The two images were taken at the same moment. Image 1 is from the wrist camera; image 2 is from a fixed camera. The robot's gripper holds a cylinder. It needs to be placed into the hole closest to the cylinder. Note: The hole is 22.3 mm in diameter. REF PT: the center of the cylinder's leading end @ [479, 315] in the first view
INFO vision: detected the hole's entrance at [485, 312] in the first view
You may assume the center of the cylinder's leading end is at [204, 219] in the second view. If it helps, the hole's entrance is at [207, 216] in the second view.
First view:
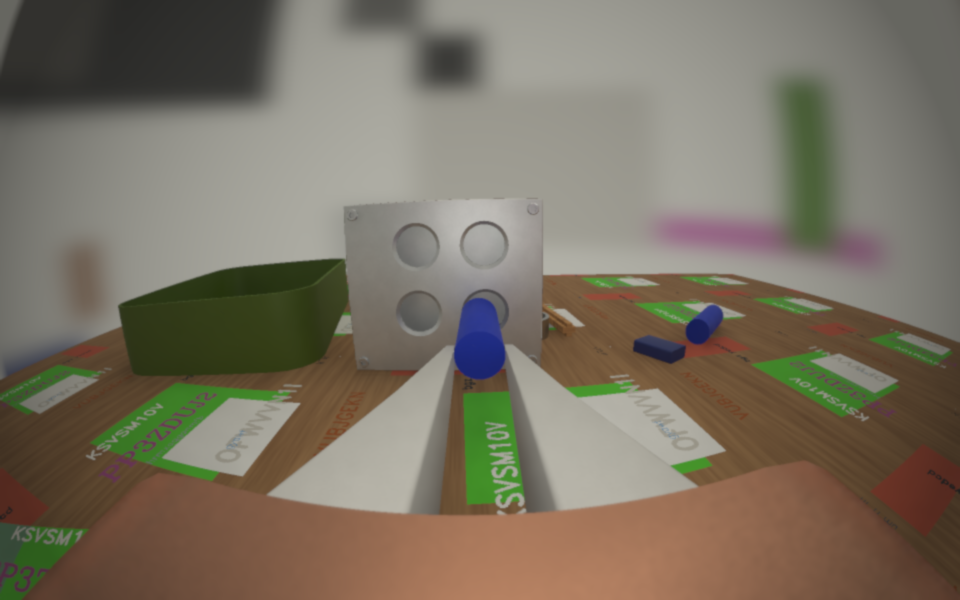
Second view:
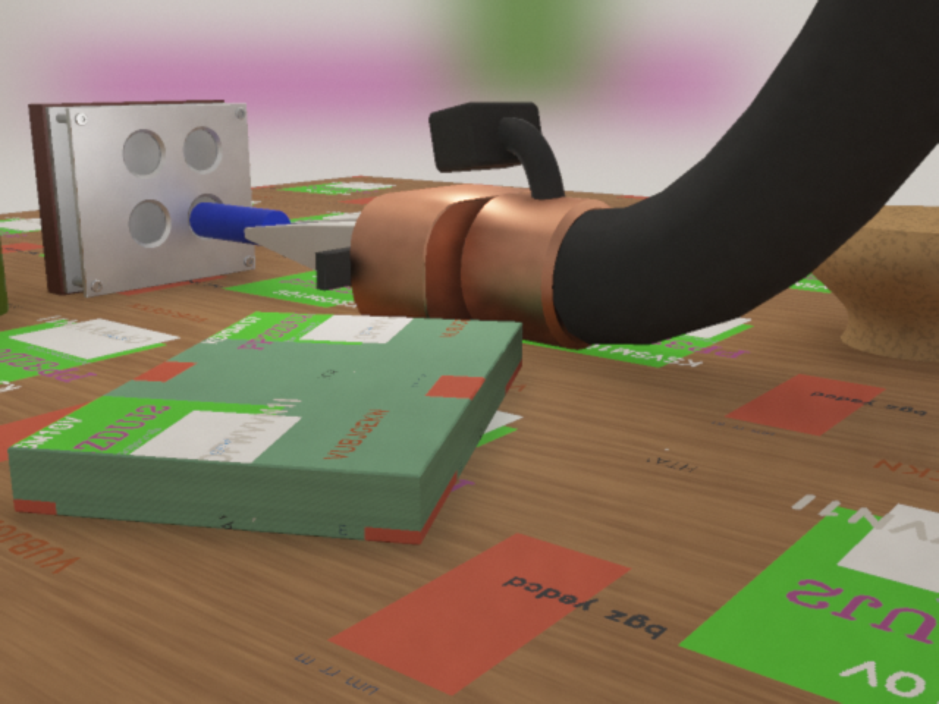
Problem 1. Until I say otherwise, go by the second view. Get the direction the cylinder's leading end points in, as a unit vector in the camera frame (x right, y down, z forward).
[-0.76, -0.16, 0.64]

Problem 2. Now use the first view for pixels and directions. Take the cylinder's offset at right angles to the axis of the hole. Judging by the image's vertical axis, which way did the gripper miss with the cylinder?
Down

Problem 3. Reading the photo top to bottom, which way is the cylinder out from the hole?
Toward the bottom

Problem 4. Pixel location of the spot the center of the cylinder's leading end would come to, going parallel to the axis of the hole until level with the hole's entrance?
[478, 314]

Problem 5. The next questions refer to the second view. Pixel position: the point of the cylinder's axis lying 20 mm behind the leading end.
[226, 222]

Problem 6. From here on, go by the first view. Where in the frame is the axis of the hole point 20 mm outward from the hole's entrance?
[486, 322]

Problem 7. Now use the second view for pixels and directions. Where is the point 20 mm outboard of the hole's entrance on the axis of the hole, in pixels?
[229, 219]

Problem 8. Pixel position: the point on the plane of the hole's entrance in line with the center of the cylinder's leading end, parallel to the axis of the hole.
[202, 219]

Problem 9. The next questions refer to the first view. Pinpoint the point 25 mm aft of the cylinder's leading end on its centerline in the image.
[479, 328]
